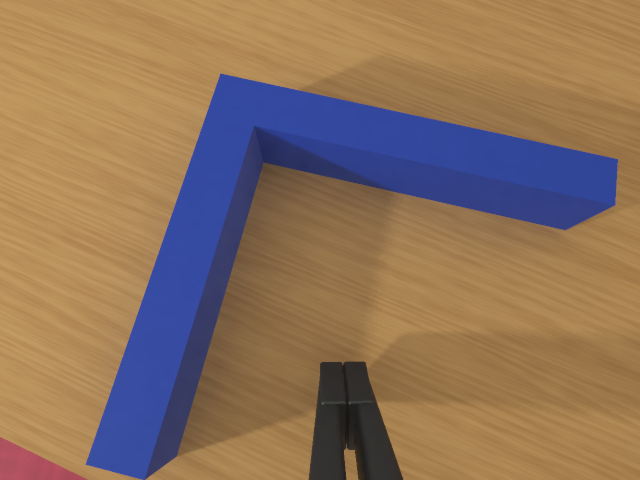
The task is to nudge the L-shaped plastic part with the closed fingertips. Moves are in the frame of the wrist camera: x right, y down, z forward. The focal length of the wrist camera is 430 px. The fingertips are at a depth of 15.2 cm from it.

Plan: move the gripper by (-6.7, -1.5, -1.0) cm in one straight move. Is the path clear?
No

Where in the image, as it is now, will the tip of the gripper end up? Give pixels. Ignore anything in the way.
(139, 349)
